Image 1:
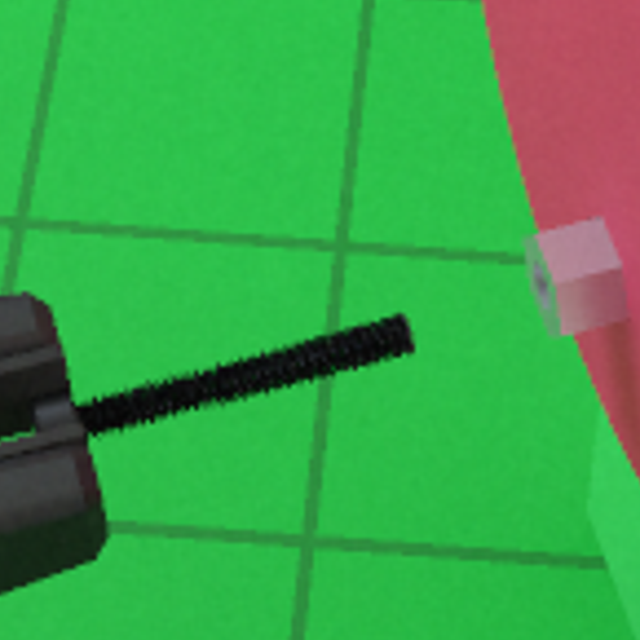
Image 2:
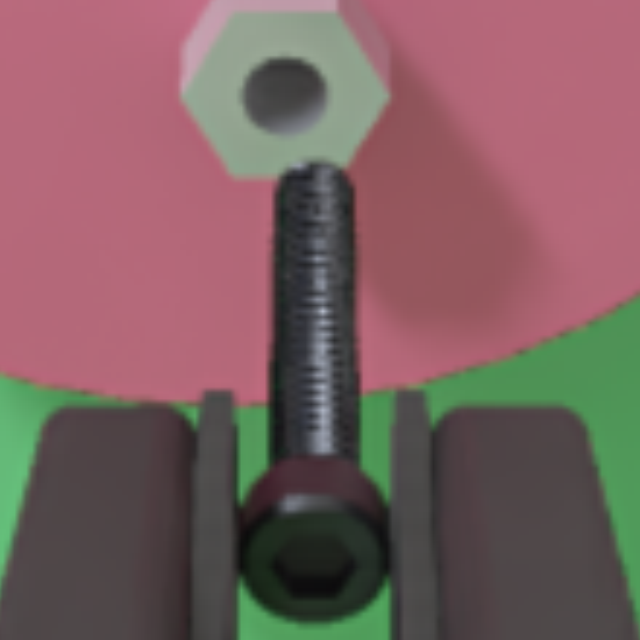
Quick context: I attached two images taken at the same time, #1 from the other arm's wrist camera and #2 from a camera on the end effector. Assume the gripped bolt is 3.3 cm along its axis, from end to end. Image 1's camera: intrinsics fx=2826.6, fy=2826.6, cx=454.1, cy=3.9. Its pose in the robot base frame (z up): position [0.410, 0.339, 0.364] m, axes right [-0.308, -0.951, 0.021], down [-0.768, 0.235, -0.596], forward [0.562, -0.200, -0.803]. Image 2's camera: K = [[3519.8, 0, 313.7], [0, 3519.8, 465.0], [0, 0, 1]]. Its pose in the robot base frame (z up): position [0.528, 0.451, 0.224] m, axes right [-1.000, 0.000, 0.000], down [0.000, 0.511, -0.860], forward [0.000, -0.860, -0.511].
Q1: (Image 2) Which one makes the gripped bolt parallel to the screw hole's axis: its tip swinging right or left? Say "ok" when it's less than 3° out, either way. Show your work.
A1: Tip at (314, 193)
30 mm back along its center line: (314, 524)
If it were straight, that would be at (314, 524)
The difference has a component of 0.0 px left
At about 24.81 px/mm, that's 0.0 / 24.81 = 0.0 mm
Its rear end leans asin(0.0 / 30) = 0° that way
=> ok
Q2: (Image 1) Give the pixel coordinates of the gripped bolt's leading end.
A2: (408, 333)
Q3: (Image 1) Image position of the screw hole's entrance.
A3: (542, 286)
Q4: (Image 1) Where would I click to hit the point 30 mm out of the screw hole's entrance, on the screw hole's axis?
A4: (213, 375)
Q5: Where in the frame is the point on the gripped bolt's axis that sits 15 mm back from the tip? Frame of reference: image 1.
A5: (241, 378)
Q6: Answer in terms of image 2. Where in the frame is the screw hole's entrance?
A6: (285, 96)
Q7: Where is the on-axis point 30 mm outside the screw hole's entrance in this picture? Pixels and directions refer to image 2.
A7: (280, 386)
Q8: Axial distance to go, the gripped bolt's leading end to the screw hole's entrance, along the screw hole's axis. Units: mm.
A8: 12.8 mm
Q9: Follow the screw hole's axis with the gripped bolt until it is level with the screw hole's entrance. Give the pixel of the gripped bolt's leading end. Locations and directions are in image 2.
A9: (314, 81)
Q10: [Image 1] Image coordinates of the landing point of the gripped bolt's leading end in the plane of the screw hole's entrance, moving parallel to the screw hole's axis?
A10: (547, 295)
